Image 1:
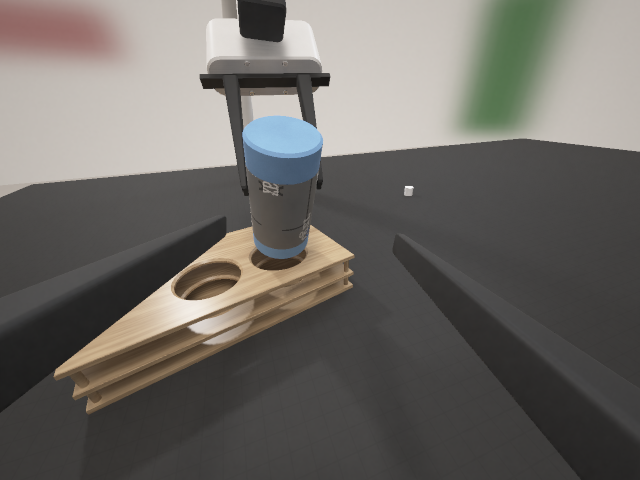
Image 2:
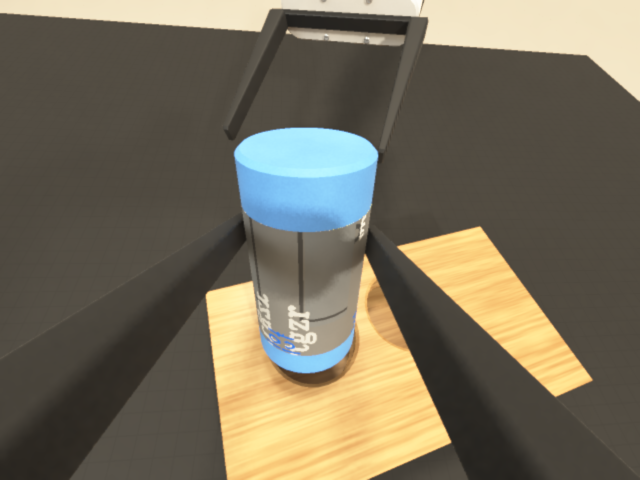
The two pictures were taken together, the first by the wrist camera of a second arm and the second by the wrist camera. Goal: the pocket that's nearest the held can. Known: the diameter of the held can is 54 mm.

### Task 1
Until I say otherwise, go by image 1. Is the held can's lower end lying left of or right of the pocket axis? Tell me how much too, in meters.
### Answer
right, 0.0043 m
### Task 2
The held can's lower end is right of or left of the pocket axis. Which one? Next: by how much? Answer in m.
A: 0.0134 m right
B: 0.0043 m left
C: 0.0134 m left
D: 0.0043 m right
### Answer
D
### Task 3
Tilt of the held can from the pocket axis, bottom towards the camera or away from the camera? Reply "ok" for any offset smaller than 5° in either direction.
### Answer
away
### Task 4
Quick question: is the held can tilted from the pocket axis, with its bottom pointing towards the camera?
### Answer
no
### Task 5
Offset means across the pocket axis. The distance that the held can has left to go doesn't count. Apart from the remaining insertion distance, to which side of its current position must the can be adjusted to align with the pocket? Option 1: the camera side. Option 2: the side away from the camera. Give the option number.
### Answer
1
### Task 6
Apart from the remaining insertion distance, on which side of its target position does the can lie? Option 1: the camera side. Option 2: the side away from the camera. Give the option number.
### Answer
2
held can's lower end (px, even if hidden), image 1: (281,238)
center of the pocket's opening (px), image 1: (278,253)
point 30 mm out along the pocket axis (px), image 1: (275,226)
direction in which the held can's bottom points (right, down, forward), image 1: [-0.14, 0.64, 0.76]
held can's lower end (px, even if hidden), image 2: (307,331)
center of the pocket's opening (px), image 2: (312,334)
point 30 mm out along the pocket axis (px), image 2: (316,320)
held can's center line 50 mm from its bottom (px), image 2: (307,266)
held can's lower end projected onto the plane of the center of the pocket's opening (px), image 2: (305,338)
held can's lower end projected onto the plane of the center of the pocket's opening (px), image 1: (282,251)
